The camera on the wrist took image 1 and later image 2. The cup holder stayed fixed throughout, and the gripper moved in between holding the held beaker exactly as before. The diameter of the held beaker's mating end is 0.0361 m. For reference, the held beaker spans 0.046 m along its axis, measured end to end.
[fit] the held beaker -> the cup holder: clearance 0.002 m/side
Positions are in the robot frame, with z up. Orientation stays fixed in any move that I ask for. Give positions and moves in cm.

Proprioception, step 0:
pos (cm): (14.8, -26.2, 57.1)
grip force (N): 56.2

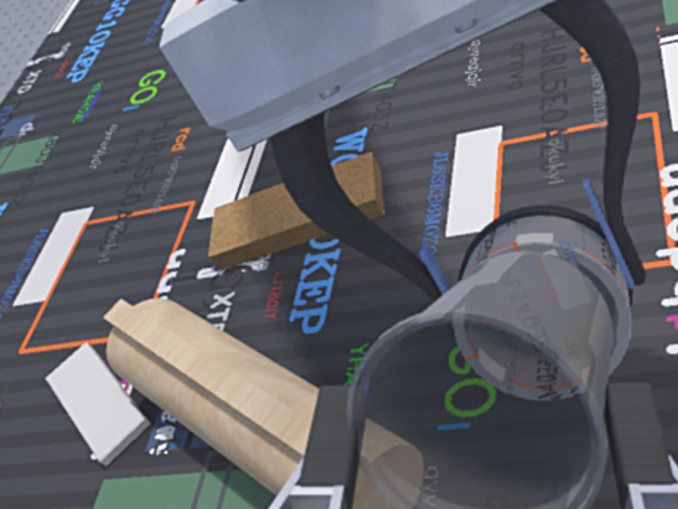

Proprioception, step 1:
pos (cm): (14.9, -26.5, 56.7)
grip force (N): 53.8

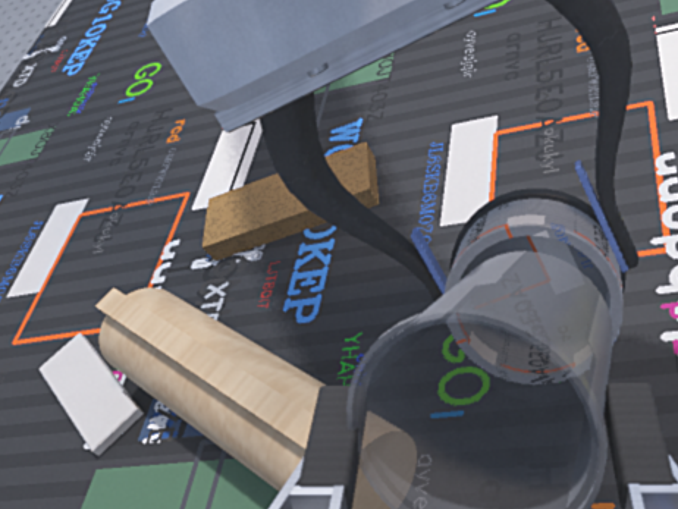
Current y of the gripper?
-26.5
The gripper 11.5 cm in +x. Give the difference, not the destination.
(11.5, 0.0, 0.0)
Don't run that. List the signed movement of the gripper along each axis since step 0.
(0.1, -0.3, -0.4)
